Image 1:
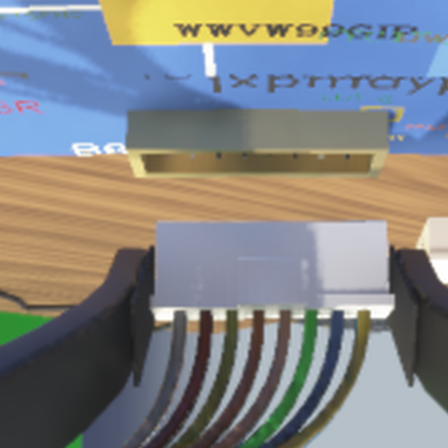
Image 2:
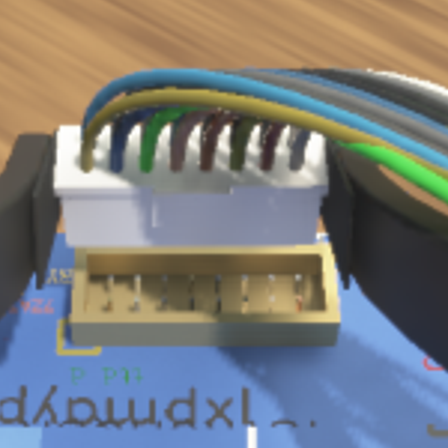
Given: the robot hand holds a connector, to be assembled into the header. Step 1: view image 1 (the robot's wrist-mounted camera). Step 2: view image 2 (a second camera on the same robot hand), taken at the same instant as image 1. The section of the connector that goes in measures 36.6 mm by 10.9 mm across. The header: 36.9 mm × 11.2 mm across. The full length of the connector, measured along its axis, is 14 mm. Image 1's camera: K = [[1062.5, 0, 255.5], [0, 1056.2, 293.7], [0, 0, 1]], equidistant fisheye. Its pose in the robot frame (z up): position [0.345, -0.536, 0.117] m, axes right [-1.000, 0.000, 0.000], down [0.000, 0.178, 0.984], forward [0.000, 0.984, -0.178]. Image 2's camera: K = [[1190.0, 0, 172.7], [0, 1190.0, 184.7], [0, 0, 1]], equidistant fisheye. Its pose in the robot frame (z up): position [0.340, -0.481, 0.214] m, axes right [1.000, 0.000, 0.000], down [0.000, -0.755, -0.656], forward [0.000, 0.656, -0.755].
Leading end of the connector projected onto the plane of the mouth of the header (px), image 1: (270, 172)

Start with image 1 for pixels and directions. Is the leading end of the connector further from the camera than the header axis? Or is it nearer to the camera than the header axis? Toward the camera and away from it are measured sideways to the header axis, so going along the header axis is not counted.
Further

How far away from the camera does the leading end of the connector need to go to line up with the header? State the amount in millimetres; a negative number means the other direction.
-4.7
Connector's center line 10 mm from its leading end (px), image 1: (271, 288)

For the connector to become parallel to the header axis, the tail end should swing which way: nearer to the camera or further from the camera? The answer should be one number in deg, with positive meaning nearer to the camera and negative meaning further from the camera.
0
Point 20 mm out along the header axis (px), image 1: (257, 284)
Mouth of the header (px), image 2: (205, 282)
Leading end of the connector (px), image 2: (190, 218)
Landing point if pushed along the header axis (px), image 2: (190, 258)
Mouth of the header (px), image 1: (257, 163)
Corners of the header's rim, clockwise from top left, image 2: (86, 253), (321, 253), (327, 311), (83, 312)
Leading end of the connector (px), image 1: (271, 228)

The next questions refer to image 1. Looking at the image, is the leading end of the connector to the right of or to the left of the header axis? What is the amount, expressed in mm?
Right, 2.2 mm

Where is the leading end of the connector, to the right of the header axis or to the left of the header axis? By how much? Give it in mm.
Right, 2.2 mm
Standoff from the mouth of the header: 9.7 mm
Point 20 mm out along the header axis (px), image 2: (208, 198)
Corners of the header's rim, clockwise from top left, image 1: (139, 153), (375, 153), (367, 174), (146, 174)

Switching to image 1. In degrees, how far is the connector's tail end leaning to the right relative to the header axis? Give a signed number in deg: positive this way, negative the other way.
0
